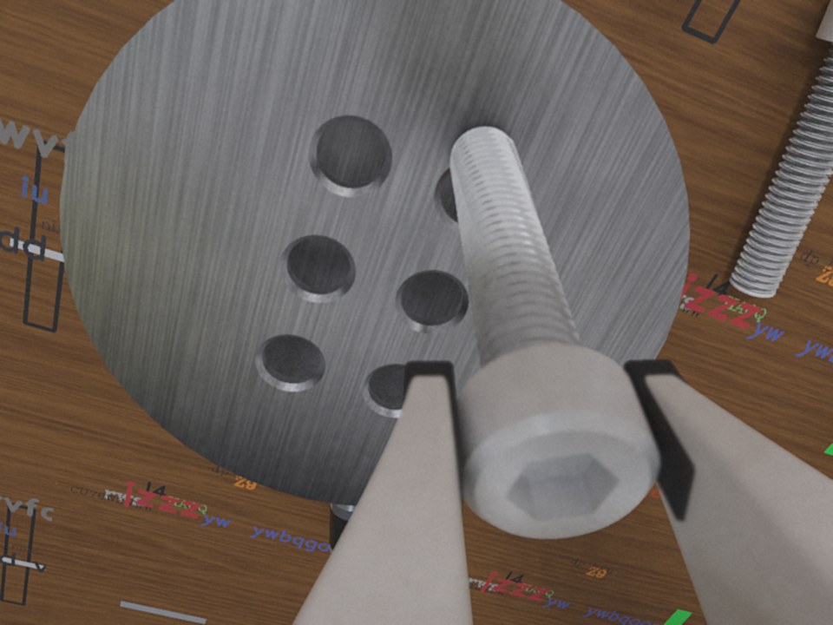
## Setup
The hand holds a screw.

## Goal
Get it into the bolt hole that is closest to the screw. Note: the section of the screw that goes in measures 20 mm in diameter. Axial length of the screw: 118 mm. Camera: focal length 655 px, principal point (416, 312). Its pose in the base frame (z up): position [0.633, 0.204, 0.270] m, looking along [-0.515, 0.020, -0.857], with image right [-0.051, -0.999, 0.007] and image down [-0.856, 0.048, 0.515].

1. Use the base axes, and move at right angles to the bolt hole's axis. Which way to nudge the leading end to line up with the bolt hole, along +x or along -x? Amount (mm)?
13 mm -x
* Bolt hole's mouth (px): (474, 197)
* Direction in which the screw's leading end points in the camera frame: [-0.02, -0.62, 0.78]
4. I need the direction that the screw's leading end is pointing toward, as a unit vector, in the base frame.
[0.13, 0.01, -0.99]
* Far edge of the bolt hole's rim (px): (482, 227)
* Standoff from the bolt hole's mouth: 2 mm
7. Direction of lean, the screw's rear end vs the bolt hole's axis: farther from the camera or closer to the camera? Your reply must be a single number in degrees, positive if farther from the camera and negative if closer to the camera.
7
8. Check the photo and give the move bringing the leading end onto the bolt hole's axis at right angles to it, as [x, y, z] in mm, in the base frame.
[-13.3, 2.4, 0.0]
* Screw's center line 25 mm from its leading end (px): (492, 198)
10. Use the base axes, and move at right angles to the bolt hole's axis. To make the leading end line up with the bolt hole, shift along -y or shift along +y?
+y
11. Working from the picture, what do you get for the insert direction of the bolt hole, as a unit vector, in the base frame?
[0.00, 0.00, -1.00]
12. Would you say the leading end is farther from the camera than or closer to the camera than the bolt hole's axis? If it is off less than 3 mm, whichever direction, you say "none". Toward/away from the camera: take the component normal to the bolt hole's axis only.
Closer
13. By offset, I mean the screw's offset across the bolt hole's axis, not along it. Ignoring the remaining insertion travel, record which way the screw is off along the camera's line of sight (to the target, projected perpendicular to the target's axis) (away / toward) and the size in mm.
Toward, 12 mm
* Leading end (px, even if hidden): (482, 157)
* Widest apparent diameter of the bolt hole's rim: 68 px
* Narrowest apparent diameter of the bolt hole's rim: 63 px
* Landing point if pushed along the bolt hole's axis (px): (482, 154)
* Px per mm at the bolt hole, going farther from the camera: 3.0
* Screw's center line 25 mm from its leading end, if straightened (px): (491, 186)
